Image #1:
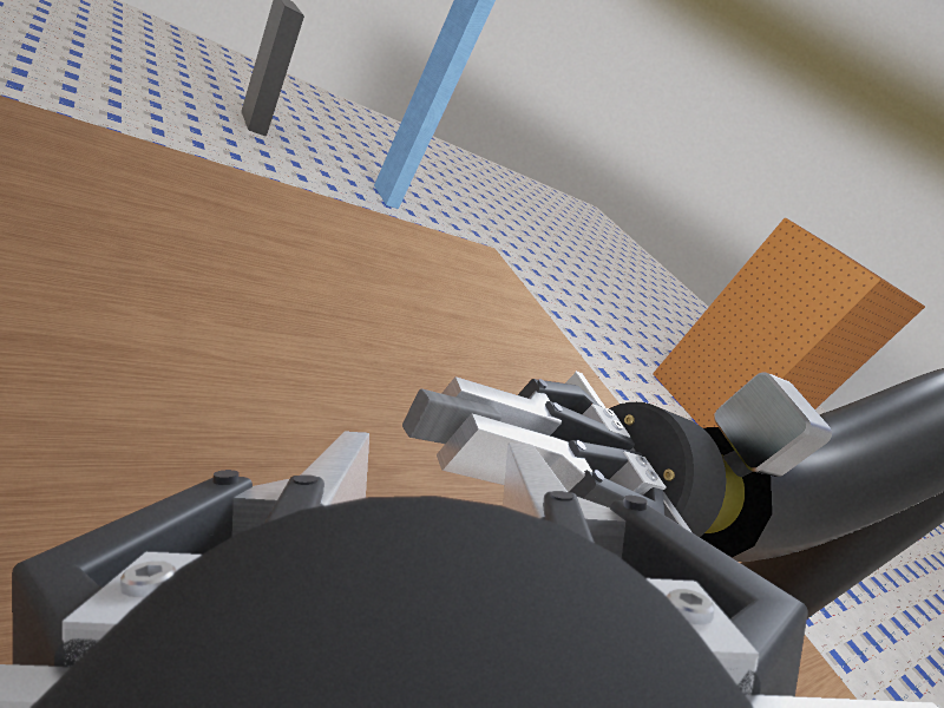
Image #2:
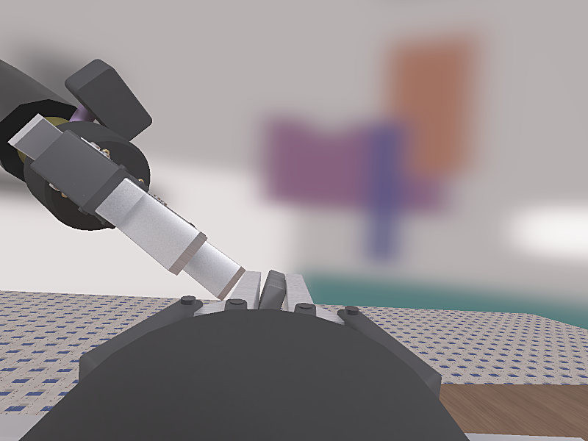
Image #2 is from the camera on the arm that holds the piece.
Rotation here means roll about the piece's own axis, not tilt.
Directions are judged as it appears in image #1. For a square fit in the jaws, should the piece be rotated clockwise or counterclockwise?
Clockwise
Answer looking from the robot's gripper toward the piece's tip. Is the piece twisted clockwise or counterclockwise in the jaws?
Clockwise
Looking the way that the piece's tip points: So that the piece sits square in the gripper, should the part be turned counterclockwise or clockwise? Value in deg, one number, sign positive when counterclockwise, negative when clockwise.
+15
